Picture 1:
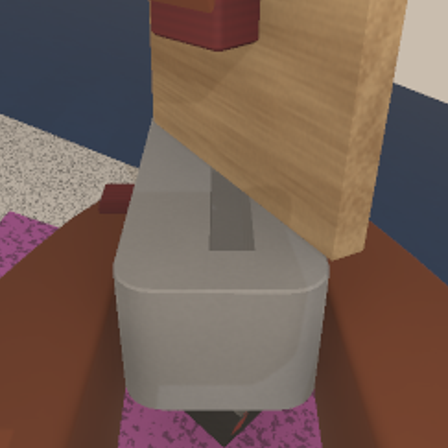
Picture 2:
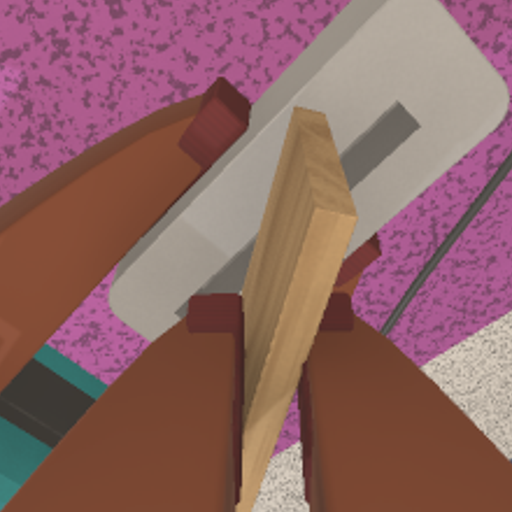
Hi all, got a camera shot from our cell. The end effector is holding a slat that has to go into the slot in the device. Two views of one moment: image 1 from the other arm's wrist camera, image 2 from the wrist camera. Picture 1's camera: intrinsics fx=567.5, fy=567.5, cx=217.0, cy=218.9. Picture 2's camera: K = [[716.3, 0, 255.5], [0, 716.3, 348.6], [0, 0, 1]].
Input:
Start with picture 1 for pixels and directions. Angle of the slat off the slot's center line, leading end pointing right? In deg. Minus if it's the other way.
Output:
-1
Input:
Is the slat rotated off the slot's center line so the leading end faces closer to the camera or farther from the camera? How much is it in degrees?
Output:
closer, 1°
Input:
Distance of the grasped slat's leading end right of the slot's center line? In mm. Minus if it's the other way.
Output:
1.4
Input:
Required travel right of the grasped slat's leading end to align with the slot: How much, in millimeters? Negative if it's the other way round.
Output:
-1.4
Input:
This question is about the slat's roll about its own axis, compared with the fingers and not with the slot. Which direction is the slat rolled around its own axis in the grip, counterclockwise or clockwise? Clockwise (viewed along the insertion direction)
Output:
clockwise
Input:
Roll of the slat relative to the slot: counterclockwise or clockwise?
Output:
counterclockwise
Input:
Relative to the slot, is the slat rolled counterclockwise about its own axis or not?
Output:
yes
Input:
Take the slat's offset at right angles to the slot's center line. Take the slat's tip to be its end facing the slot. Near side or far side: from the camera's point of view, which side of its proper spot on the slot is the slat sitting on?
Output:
Near side
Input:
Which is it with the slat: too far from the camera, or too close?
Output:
Too close to the camera, 7.1 mm.
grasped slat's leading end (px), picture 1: (236, 173)
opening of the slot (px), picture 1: (228, 160)
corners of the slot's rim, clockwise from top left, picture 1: (212, 104), (240, 105), (255, 250), (209, 250)
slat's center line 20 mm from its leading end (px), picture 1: (241, 57)
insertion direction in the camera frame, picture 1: [0.00, 0.86, 0.52]
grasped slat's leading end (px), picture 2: (265, 257)
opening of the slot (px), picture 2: (287, 227)
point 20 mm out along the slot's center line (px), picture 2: (291, 278)
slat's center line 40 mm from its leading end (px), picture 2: (273, 383)
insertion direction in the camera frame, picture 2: [0.01, -0.57, 0.82]
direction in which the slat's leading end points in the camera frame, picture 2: [-0.02, -0.57, 0.82]
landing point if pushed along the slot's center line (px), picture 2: (265, 255)
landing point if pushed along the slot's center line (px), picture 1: (236, 177)
